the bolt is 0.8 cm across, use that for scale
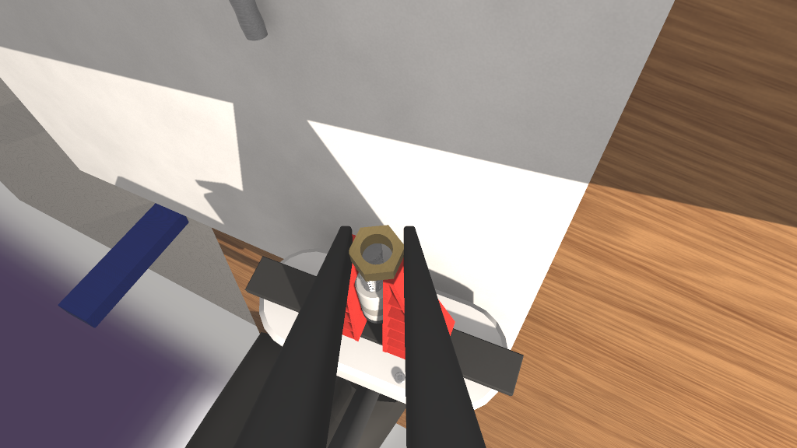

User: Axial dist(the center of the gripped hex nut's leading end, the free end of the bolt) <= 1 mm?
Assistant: Yes
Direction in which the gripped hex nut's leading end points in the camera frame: [0.00, 0.39, 0.92]
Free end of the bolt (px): [367, 247]
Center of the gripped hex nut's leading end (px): [377, 257]
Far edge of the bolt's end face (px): [366, 234]

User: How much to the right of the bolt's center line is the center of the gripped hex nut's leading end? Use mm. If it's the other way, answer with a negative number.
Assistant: 2.2

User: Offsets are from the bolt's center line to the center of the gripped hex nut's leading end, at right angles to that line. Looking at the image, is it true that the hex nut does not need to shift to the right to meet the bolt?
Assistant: Yes
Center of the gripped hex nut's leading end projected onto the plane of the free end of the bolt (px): [377, 258]
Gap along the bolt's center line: 0.2 mm
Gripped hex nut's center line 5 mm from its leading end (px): [376, 251]

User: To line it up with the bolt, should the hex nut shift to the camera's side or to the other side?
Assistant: the other side
